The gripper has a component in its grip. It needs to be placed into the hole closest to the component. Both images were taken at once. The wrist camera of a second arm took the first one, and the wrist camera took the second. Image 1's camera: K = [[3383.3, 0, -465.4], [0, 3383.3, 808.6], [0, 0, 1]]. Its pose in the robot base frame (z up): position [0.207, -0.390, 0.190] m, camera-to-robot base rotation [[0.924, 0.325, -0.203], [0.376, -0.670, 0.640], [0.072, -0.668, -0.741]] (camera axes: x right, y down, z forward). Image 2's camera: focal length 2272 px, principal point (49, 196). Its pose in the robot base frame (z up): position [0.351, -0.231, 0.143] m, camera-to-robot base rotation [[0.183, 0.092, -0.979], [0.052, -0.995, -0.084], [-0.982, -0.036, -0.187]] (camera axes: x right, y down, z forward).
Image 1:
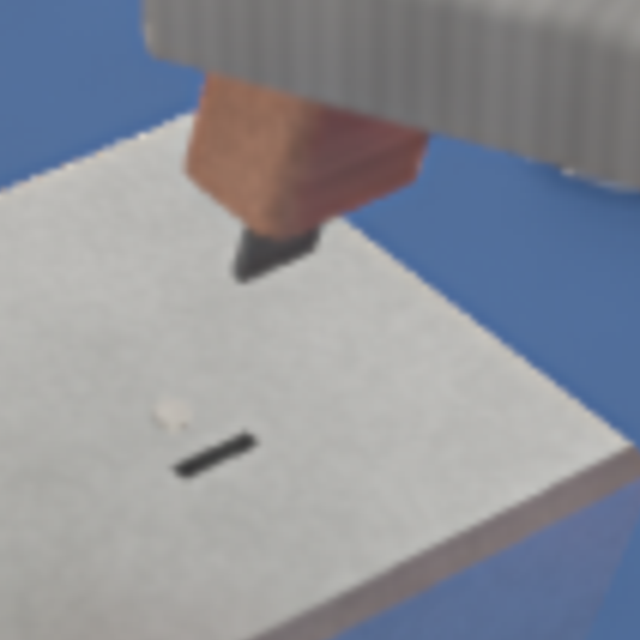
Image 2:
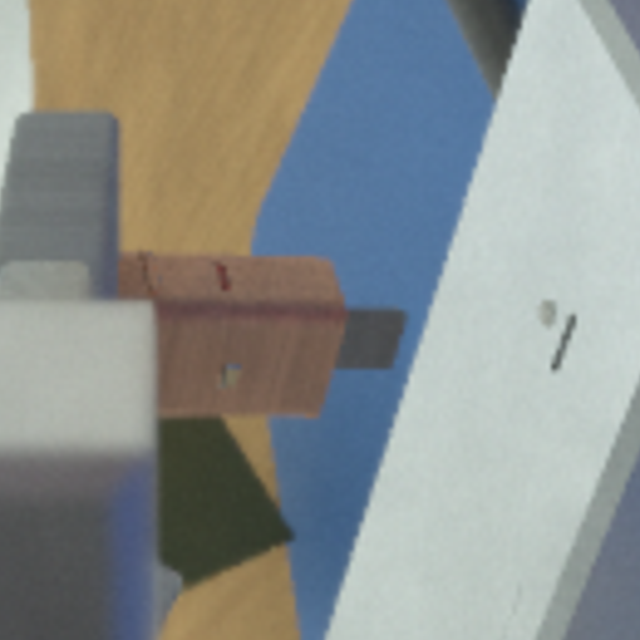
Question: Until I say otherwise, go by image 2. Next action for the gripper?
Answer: It's lined up and straight, so push it straight in.
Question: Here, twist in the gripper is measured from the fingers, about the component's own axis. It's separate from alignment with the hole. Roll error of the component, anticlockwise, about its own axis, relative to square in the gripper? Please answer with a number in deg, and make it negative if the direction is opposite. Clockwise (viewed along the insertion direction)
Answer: -17
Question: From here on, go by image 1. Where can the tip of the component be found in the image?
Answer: (272, 263)
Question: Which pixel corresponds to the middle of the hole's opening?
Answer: (215, 455)
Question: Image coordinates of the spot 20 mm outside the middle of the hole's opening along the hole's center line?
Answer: (309, 138)
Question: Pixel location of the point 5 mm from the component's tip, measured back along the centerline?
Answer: (297, 181)
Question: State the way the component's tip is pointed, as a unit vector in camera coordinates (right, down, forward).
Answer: [-0.07, 0.67, 0.74]
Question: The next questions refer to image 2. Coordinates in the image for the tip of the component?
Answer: (398, 339)
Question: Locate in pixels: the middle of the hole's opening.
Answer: (563, 343)
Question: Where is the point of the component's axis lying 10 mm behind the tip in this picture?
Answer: (262, 336)
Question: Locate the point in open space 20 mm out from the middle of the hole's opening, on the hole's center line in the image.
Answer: (297, 337)
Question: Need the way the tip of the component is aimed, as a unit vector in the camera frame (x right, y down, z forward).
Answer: [0.98, 0.03, 0.19]
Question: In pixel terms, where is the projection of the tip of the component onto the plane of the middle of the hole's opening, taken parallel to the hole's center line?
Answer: (563, 343)
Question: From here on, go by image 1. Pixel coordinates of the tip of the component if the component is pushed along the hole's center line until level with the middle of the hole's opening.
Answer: (215, 455)
